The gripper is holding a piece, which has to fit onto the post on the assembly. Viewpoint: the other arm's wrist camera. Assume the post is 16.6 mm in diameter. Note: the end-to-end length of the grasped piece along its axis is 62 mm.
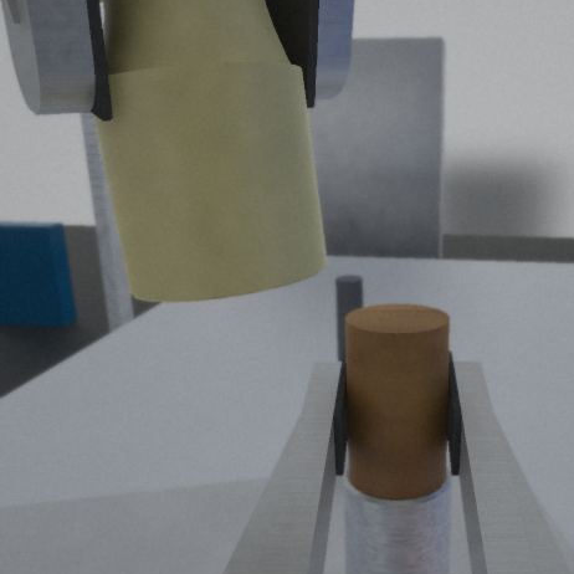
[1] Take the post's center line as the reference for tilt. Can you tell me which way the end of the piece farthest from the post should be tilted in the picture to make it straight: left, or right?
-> Right

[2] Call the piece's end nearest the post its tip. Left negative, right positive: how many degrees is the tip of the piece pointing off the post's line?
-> 6°

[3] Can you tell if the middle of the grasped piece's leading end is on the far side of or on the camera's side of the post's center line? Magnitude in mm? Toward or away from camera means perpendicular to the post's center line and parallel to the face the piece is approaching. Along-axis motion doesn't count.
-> camera's side, 22.2 mm

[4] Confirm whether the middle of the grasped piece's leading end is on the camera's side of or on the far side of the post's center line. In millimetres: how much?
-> camera's side, 22.2 mm
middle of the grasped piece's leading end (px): [232, 277]
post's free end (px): [397, 317]
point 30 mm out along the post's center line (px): [397, 121]
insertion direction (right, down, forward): [0.00, 0.97, 0.25]
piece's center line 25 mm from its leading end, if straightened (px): [217, 49]
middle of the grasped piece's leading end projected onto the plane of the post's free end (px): [238, 374]
